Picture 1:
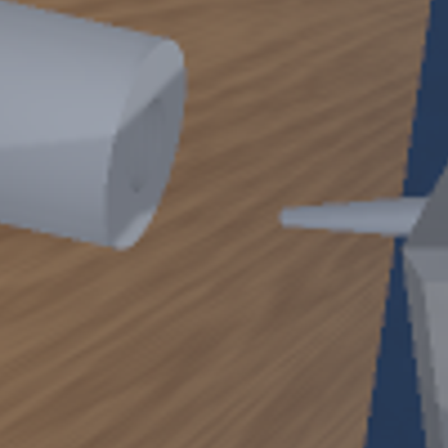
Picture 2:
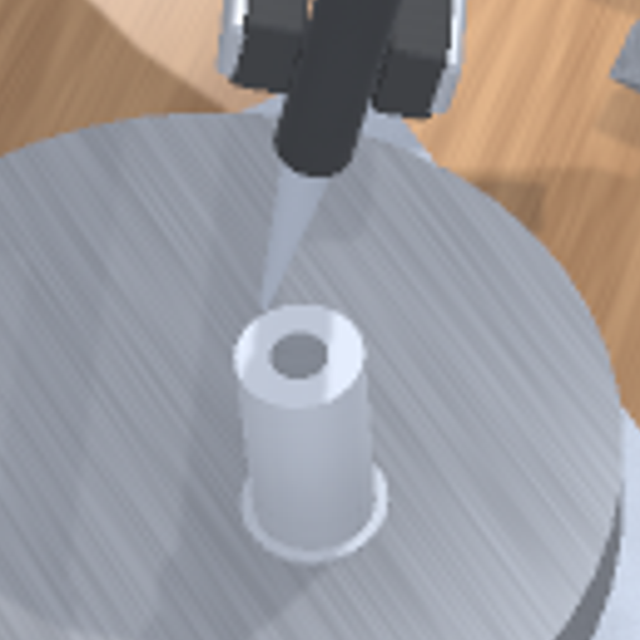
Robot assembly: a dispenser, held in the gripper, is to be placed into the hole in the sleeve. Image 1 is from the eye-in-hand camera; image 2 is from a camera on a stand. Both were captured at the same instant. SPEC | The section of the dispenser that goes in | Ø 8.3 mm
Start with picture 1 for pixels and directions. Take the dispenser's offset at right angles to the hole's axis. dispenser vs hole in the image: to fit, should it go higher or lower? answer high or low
high
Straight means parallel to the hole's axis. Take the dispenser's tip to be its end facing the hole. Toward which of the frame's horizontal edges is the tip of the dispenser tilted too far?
Toward the bottom edge
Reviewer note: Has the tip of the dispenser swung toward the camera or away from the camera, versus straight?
The tip has swung 6.8° away from the camera.
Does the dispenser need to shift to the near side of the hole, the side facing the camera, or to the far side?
near
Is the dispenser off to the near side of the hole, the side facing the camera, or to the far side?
far
